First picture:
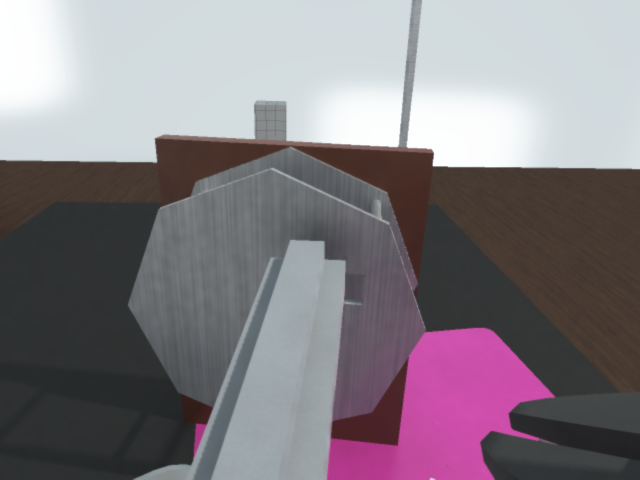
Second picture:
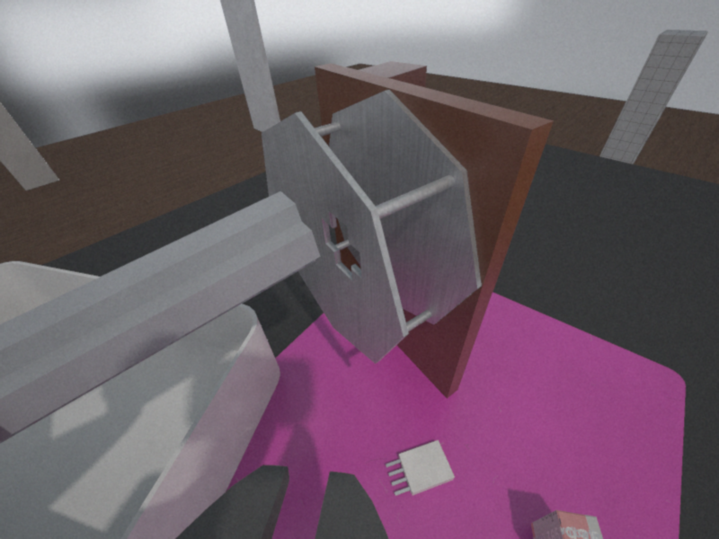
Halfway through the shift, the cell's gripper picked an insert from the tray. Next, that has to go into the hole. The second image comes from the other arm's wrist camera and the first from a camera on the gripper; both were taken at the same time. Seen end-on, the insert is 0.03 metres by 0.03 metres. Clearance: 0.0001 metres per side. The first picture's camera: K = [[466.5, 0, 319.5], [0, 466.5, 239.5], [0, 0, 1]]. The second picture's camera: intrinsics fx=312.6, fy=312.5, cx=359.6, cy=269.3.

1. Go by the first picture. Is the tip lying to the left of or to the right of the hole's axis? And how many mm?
9.6 mm left
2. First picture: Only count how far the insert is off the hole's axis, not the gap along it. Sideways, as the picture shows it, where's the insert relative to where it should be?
Too far left
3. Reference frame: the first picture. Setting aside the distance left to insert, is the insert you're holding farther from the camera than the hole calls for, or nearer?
Nearer
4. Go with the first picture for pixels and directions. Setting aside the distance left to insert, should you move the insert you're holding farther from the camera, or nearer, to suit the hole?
Farther
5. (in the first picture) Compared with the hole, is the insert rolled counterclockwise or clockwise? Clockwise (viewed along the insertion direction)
counterclockwise
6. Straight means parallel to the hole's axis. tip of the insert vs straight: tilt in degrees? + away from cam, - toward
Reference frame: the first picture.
-6°
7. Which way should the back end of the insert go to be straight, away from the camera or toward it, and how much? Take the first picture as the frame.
Toward the camera, 6 degrees.
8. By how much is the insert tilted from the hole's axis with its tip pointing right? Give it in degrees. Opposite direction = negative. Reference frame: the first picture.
-2
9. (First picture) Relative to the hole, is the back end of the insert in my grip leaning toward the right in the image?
Yes
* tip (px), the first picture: (308, 273)
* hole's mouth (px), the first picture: (328, 287)
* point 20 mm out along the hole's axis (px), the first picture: (323, 310)
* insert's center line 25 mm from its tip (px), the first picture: (299, 310)
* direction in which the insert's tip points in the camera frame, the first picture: [0.10, -0.47, 0.87]
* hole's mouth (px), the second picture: (341, 247)
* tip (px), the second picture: (298, 227)
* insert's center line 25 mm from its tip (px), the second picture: (244, 256)
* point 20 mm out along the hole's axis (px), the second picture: (302, 265)
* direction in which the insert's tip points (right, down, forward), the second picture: [0.80, -0.50, 0.32]
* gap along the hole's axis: 15.2 mm
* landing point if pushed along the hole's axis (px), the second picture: (329, 215)
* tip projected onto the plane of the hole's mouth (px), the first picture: (312, 257)
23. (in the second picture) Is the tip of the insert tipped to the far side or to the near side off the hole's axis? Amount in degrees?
3 degrees to the near side
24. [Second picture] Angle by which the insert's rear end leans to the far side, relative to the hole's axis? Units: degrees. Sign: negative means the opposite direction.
+3
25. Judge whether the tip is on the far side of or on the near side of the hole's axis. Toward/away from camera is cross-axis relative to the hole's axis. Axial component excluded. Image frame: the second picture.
near side
